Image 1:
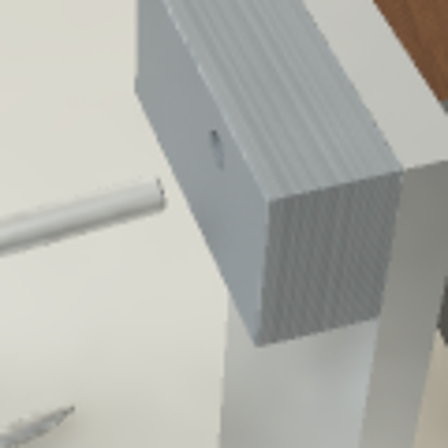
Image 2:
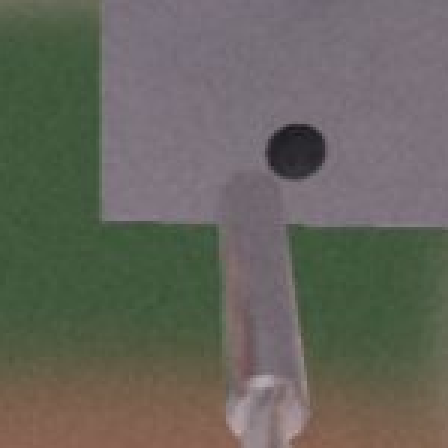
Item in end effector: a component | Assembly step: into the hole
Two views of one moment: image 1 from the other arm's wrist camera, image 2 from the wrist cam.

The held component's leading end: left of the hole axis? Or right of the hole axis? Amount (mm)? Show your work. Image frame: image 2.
Leading end at [249, 196], hole at [295, 152]
Gap along the axis ≈ 10.1 mm
Pushed straight in, it lands at [243, 144]
Its miss has a component of 50.7 px left
Scale that way ≈ 10.76 px/mm
Offset = 50.7 / 10.76 = 4.7 mm
Answer: left, 4.7 mm
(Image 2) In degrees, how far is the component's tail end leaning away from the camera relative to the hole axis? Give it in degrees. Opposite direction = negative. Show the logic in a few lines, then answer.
If it were straight, the component would be seen about 29° from end-on
It's seen about 26° from end-on
Its tail end leans 29 - 26 = 3° towards the camera, so its leading end points away from the camera
Answer: -3
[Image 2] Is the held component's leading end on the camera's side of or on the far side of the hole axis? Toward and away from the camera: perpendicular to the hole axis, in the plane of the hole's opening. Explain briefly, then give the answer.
Image 2: leading end at [249, 196], hole at [295, 152]
Image 1: leading end at [160, 192], hole at [217, 149]
Let g be the gap along the axis, d the offset away from image 2's camera, and s the offset to the right in image 2
s ≈ -4.7 mm
In image 2 it looks 2.9 mm out along the axis: 0.45 g + 0.89 d + 0.04 s = 2.9
In image 1 it looks 8.9 mm out along the axis: 0.96 g - 0.15 d + 0.22 s = 8.9
Solving: g = 10.1 mm, d = -1.6 mm
Answer: camera's side
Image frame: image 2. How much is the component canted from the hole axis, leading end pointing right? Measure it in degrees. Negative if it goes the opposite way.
1
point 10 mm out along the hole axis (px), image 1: [149, 165]
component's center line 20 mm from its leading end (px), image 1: [22, 230]
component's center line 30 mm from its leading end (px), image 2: [265, 395]
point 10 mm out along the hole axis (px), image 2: [305, 203]
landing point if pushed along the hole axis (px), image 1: [229, 177]
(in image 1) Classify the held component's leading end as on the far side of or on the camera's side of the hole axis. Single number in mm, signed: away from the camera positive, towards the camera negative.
-2.9
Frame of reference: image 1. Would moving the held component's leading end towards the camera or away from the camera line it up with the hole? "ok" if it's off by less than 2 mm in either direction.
away
